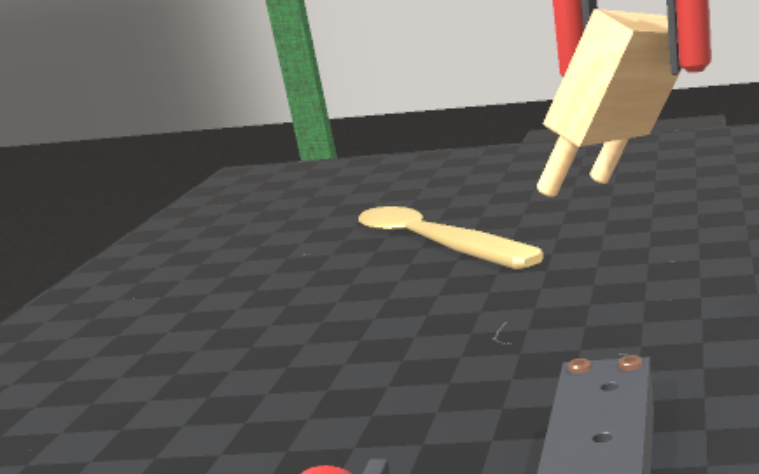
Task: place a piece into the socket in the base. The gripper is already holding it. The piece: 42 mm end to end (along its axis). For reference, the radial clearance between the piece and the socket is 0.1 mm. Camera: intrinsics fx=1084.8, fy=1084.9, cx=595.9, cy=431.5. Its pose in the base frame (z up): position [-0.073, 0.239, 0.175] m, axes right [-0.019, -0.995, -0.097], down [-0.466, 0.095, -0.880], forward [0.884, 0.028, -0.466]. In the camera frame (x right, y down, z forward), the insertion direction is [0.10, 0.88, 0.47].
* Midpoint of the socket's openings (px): (606, 410)
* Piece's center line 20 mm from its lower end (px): (608, 112)
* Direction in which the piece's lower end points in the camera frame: [-0.43, 0.77, 0.47]
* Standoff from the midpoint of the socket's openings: 62.9 mm
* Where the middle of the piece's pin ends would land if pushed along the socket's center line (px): (597, 412)

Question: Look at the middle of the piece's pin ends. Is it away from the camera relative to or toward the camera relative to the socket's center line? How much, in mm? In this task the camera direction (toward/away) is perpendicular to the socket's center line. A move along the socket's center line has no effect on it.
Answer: 0.5 mm toward

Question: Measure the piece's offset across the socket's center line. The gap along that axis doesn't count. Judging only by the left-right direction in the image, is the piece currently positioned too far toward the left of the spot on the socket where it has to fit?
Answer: Yes

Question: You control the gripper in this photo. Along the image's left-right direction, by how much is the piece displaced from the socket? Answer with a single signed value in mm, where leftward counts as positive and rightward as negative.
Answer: +2.4 mm

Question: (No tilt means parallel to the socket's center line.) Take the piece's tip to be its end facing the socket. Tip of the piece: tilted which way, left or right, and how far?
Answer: 31° to the left

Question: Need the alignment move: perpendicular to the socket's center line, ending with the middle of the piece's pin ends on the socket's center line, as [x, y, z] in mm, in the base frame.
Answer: [0.6, -2.4, 0.0]

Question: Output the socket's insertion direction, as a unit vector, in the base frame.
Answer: [0.00, 0.00, -1.00]

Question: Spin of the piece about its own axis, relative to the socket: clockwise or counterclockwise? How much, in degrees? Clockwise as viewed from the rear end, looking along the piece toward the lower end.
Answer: 22° clockwise

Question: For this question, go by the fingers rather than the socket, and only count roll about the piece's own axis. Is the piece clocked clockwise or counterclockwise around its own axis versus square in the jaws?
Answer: Clockwise

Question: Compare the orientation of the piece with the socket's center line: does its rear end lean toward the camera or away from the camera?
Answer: Toward

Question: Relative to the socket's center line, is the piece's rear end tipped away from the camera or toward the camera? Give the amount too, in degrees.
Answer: 5° toward
